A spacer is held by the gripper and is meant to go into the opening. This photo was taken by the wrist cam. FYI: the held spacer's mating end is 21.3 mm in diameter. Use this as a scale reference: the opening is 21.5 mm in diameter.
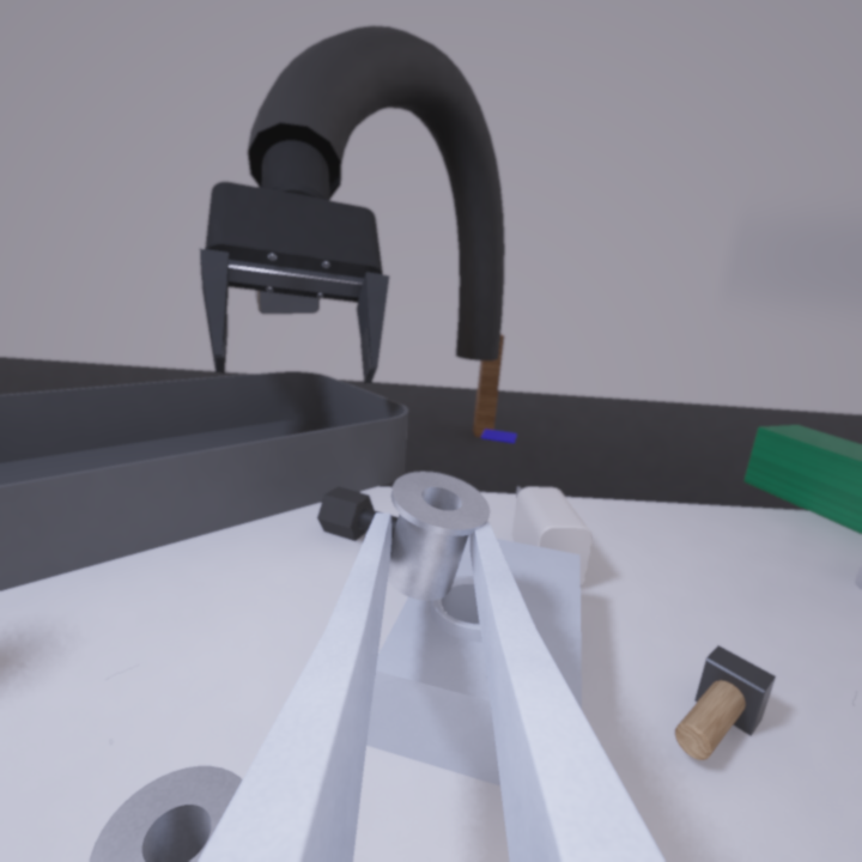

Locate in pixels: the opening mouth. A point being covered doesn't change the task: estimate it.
(474, 599)
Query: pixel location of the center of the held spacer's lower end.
(419, 575)
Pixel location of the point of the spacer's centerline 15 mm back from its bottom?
(430, 535)
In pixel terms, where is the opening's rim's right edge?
(507, 603)
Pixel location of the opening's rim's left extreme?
(441, 595)
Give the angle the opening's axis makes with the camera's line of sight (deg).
55
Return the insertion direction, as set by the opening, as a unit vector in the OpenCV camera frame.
[-0.08, 0.95, 0.29]
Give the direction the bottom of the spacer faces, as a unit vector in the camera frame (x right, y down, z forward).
[-0.24, 0.89, 0.39]
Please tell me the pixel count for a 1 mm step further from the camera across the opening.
1.9
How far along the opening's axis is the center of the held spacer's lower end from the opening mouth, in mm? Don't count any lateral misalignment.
12 mm
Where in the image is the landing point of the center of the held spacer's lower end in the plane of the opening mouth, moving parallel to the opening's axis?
(416, 607)
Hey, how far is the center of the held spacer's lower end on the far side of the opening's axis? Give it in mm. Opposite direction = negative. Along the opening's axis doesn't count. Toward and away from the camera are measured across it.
-8
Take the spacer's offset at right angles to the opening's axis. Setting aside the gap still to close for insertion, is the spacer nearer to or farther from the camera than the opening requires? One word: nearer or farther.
nearer
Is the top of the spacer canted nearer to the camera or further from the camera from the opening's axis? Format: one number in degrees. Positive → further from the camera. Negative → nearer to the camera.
-6
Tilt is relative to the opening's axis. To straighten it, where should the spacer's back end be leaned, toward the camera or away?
It should be leaned away from the camera.
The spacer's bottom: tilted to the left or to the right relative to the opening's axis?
left
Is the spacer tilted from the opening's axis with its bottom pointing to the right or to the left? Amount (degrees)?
10° left
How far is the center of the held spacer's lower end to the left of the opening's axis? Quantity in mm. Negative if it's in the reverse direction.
18
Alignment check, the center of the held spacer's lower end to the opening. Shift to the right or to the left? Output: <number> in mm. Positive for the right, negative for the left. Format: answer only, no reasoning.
18
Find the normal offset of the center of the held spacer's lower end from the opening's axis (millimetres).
20
